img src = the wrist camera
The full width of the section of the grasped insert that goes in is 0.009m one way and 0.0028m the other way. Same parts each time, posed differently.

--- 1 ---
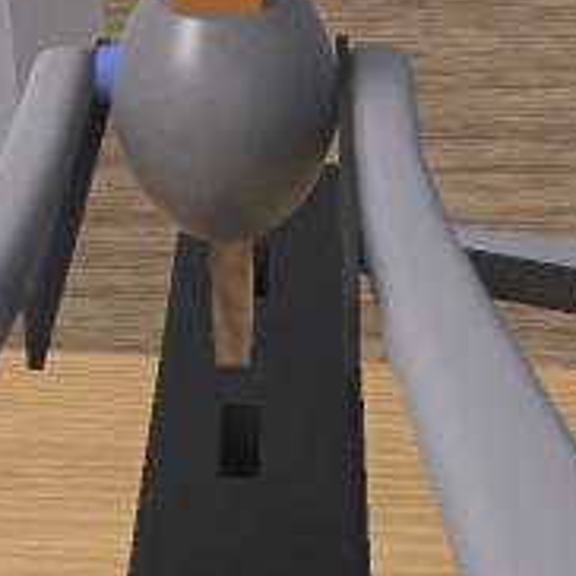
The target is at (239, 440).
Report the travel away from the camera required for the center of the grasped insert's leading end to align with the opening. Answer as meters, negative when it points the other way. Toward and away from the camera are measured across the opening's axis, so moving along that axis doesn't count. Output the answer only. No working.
0.0000
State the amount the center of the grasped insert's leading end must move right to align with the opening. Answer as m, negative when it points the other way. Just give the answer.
0.0000
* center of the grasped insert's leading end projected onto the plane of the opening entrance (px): (239, 440)

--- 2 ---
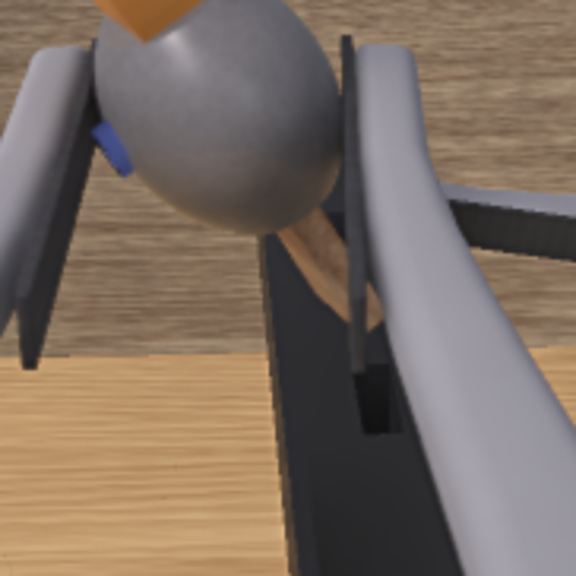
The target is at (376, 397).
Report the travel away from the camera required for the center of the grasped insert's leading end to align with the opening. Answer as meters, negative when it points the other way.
+0.0023
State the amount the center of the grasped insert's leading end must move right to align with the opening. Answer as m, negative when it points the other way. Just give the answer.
+0.0020
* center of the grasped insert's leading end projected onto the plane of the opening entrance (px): (354, 414)

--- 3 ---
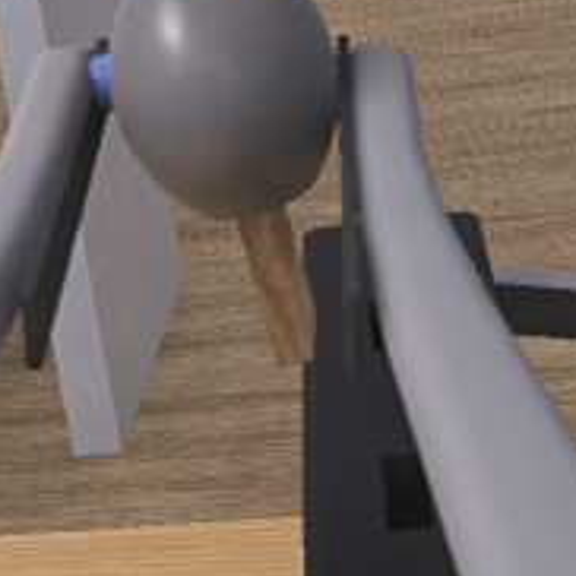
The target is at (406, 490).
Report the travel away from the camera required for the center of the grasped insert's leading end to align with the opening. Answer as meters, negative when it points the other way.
-0.0064
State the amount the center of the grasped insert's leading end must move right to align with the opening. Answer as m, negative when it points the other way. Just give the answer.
+0.0068
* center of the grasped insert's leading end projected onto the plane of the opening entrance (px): (315, 454)

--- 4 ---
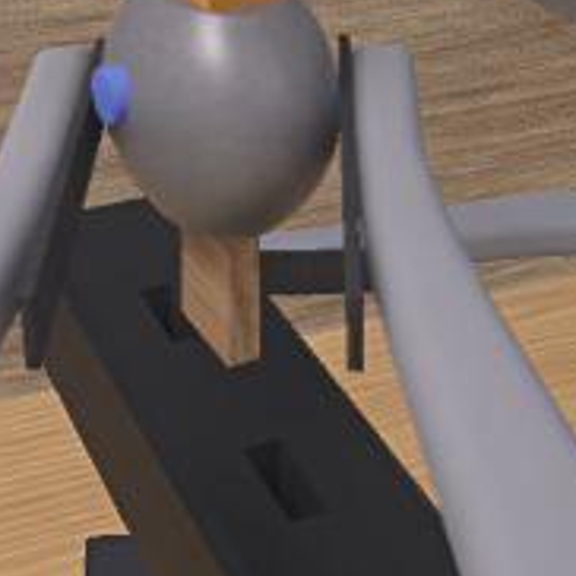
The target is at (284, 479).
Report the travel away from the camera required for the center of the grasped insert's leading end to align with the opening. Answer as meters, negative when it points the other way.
-0.0055
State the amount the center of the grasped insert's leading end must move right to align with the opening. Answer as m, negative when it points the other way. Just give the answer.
+0.0055
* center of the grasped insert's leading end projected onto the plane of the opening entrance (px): (220, 435)
